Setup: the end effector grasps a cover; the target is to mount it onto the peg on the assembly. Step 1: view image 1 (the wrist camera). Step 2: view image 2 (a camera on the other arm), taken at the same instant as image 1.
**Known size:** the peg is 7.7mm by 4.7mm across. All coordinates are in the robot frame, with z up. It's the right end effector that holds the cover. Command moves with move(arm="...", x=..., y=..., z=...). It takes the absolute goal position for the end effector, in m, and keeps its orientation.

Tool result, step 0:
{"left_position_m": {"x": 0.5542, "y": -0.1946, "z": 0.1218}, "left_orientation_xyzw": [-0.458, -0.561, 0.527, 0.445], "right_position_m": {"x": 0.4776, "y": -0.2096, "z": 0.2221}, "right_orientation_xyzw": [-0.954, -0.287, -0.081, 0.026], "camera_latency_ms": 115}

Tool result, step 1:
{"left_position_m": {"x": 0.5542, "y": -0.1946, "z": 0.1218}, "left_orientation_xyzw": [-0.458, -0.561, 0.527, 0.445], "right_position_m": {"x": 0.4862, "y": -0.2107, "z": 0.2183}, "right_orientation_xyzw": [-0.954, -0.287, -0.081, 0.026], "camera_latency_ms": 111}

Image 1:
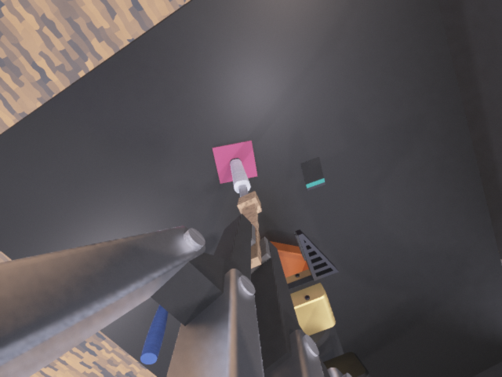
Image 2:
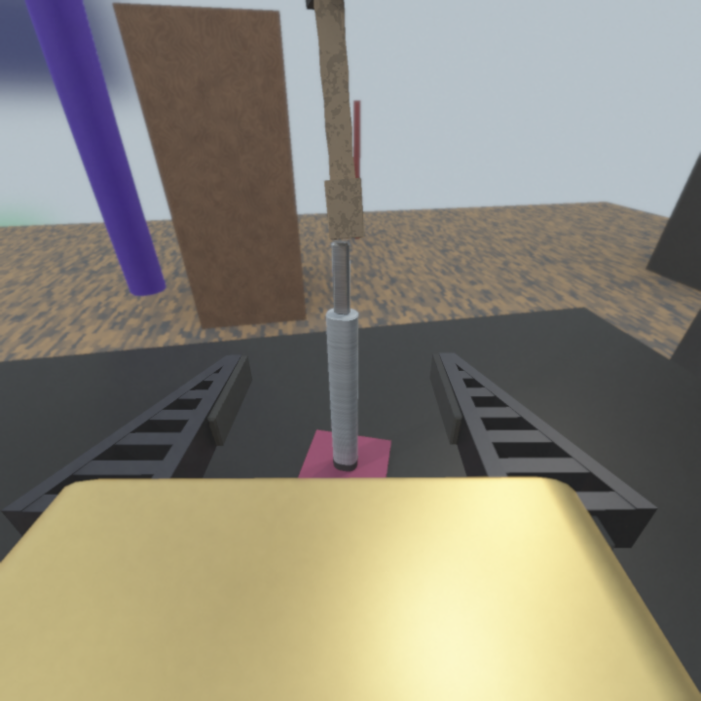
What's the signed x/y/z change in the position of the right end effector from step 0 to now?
{"x": 0.0086, "y": -0.0011, "z": -0.0038}

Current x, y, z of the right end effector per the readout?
{"x": 0.4862, "y": -0.2107, "z": 0.2183}

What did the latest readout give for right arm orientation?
[-0.954, -0.287, -0.081, 0.026]

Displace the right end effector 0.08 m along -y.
move(arm="right", x=0.4862, y=-0.2907, z=0.2183)
